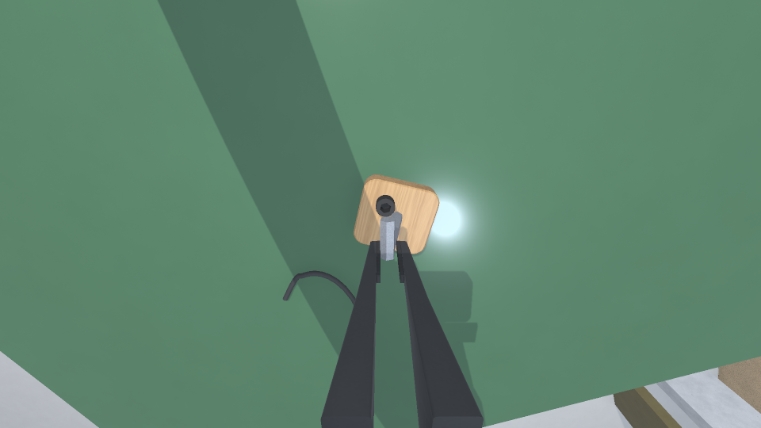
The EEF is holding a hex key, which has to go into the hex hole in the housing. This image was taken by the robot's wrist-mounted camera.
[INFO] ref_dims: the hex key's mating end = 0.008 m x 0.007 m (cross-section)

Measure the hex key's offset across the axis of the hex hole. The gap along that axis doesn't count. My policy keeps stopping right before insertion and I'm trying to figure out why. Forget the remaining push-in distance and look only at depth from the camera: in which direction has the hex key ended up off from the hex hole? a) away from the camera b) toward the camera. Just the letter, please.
b
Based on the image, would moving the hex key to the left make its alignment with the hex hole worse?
No
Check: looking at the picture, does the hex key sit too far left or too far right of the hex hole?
Too far right
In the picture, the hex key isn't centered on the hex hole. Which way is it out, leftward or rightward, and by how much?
Rightward, 8 mm
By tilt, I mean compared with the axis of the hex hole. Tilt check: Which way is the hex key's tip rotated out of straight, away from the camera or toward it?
The tip is rotated 3° away from the camera.
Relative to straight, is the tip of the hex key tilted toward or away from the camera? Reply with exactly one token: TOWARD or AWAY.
AWAY
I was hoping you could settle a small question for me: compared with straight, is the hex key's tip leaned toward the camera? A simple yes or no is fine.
No
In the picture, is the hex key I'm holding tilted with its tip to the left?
No
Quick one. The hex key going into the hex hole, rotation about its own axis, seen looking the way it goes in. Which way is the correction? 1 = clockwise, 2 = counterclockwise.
1
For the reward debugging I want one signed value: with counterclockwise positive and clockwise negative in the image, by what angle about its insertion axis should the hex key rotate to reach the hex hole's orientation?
-13°
